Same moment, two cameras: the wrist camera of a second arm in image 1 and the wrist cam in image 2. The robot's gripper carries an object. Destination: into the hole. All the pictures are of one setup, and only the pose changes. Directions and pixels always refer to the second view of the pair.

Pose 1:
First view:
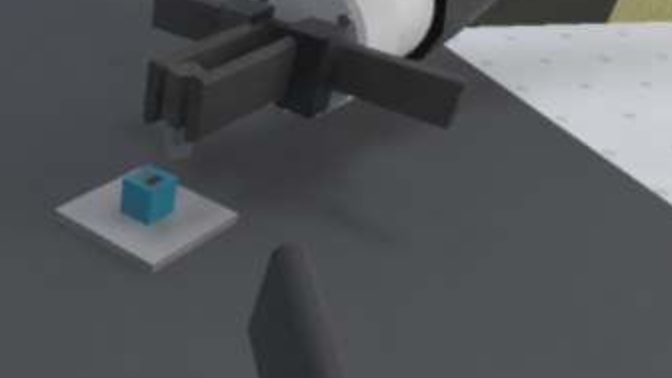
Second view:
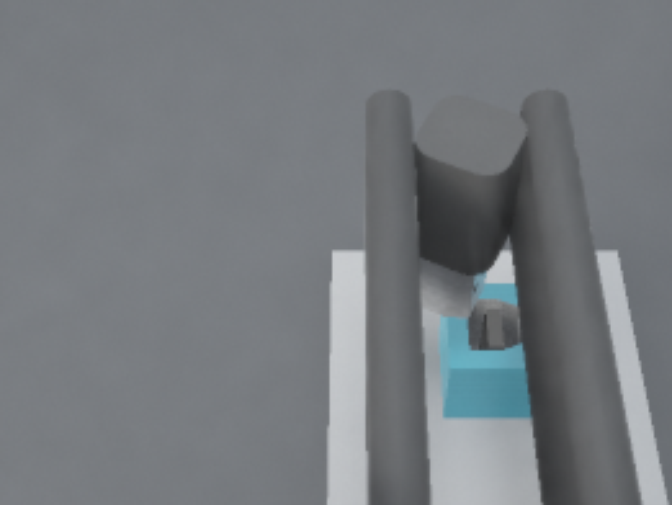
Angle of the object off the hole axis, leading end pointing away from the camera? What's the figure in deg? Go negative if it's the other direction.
0
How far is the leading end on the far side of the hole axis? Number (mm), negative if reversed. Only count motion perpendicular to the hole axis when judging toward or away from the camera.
-4.5
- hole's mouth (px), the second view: [495, 324]
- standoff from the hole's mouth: 12.0 mm

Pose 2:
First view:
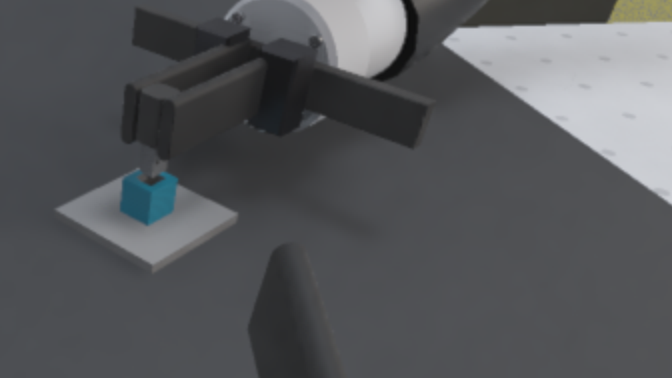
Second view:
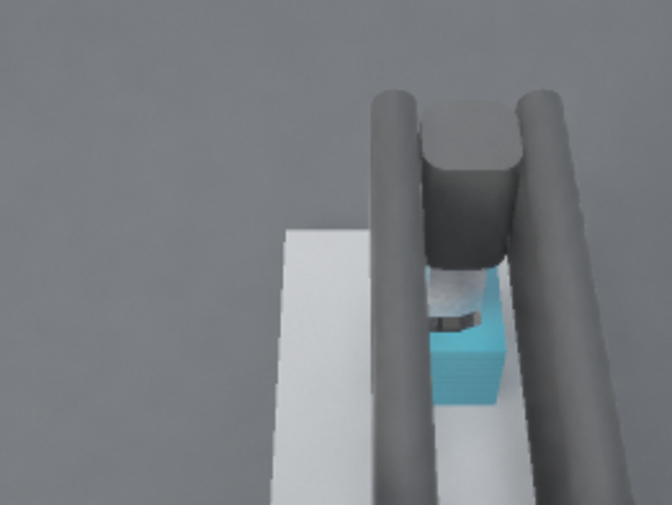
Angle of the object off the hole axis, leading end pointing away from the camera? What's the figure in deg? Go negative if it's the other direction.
0
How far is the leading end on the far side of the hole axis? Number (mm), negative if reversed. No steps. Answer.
0.0
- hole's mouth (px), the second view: [450, 305]
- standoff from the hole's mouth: 2.9 mm

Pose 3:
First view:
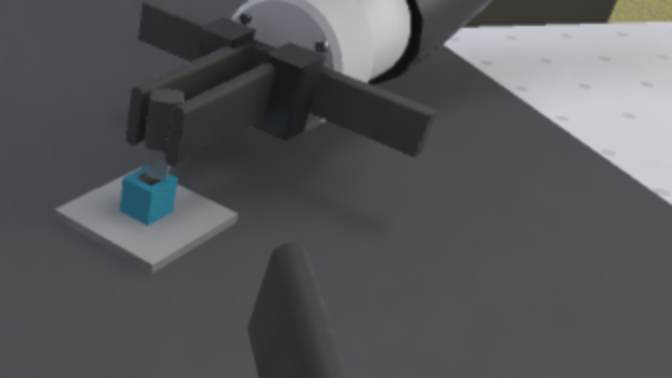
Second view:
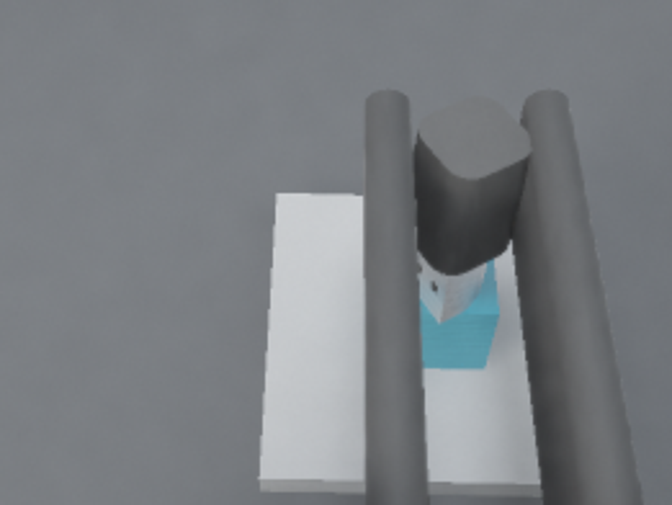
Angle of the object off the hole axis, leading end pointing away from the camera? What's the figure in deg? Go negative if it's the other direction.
0
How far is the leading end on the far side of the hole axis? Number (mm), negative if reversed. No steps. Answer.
-3.8
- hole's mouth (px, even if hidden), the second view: [444, 268]
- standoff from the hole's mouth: 0.2 mm

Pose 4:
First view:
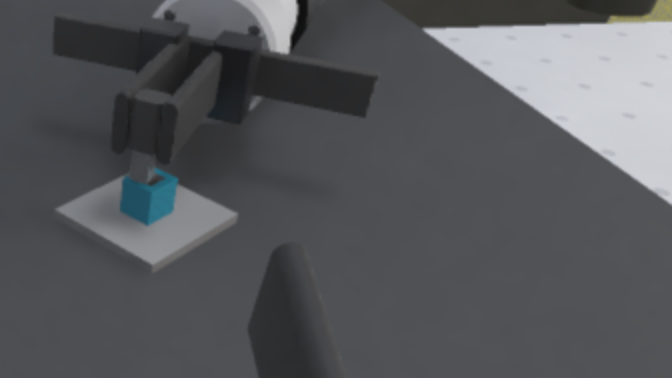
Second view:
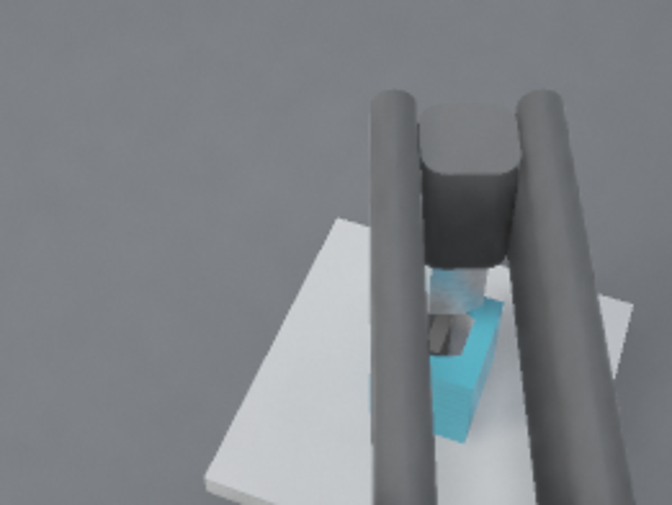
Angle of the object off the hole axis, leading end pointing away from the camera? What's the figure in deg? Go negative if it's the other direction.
3
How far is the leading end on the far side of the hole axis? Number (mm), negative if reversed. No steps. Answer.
5.1
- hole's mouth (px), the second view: [438, 328]
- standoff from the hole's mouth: 2.1 mm
